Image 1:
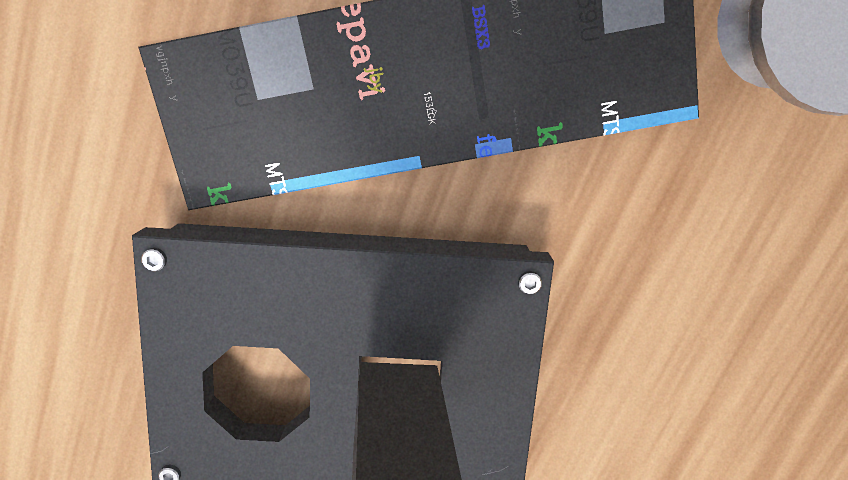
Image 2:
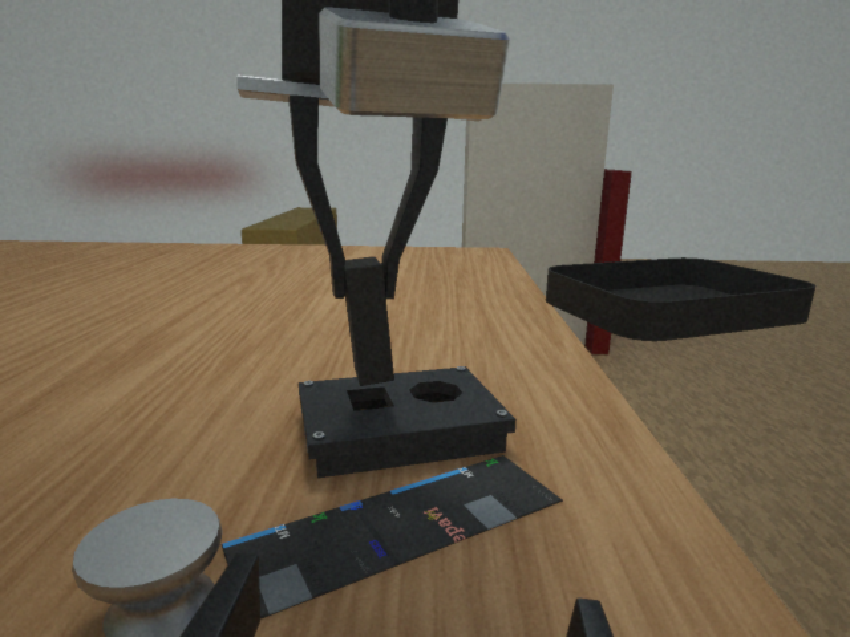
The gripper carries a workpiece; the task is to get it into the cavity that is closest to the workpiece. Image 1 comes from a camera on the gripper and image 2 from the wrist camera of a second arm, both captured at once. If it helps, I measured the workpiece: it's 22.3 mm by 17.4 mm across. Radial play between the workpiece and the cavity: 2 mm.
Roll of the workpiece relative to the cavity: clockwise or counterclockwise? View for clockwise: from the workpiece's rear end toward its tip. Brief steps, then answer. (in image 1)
Across its tip, its midline runs from (358, 404) to (429, 406)
Matched to the cavity, that would run from (358, 405) to (429, 405)
So it's rolled about 2° clockwise
Answer: Clockwise
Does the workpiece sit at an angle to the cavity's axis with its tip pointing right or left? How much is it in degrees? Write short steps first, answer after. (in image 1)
Tip at (394, 405)
20 mm back along its center line: (398, 462)
If it were straight, that would be at (389, 462)
The difference has a component of 9.4 px right
At about 5.06 px/mm, that's 9.4 / 5.06 = 1.9 mm
Its rear end leans asin(1.9 / 20) = 5° that way, so its tip points left
Answer: 5° left
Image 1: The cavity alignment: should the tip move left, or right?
Right
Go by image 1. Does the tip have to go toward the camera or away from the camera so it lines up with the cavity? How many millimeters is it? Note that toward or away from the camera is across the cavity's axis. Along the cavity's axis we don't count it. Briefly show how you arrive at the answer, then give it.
Image 1: tip at (394, 405), cavity at (398, 403)
Image 2: tip at (374, 375), cavity at (369, 398)
Let g be the gap along the axis, d the offset away from image 1's camera, and s the offset to the right in image 1
s ≈ -0.9 mm
In image 1 it looks 0.5 mm out along the axis: 0.54 g + 0.84 d = 0.5
In image 2 it looks 11.6 mm out along the axis: 0.91 g + 0.42 d - 0.06 s = 11.6
Solving: g = 17.6 mm, d = -10.8 mm
Answer: 10.8 mm away
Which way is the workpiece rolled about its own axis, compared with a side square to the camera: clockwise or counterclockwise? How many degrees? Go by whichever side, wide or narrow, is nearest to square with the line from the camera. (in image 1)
8° clockwise
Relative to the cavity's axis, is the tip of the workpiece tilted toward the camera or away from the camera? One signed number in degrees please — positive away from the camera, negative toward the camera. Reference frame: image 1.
0
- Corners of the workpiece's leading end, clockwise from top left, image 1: (362, 363), (434, 366), (425, 445), (356, 443)
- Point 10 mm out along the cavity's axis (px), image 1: (396, 425)
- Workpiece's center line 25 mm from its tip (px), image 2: (368, 329)
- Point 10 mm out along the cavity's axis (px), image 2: (369, 381)
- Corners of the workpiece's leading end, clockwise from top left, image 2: (355, 370), (386, 365), (393, 380), (361, 386)
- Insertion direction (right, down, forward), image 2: [-0.01, 0.95, 0.31]
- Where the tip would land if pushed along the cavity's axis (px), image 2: (374, 406)
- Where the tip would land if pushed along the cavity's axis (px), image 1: (398, 367)
